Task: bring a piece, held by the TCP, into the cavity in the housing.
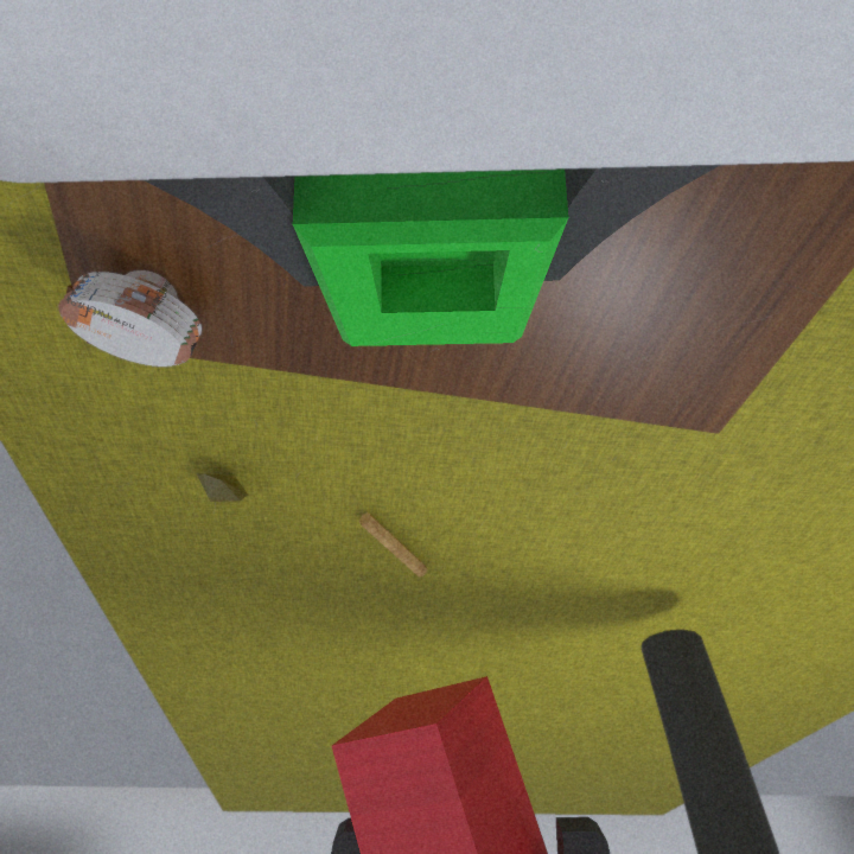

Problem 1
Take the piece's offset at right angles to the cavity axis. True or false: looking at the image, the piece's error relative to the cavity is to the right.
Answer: False

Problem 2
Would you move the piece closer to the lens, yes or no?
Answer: Yes

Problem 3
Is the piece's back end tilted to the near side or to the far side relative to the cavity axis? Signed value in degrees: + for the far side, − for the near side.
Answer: -1

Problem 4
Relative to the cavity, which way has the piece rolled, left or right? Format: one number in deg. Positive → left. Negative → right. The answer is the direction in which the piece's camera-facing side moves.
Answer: 28

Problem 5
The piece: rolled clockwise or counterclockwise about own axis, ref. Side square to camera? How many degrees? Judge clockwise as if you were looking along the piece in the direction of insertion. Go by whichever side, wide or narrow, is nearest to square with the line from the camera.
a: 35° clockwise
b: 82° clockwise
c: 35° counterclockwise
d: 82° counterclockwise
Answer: c

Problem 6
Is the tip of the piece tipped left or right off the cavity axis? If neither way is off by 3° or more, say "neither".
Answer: left

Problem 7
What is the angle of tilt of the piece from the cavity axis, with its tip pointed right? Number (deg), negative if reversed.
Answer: -18
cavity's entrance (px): (438, 285)
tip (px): (413, 709)
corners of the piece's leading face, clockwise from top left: (331, 745), (395, 698), (487, 676), (436, 723)
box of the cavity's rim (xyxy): [367, 250, 510, 313]
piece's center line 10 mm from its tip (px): (439, 793)
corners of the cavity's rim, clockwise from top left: (367, 253), (510, 250), (495, 310), (381, 313)
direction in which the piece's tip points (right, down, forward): [-0.32, -0.92, 0.23]
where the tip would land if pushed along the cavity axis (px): (409, 291)
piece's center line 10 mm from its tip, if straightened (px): (414, 797)
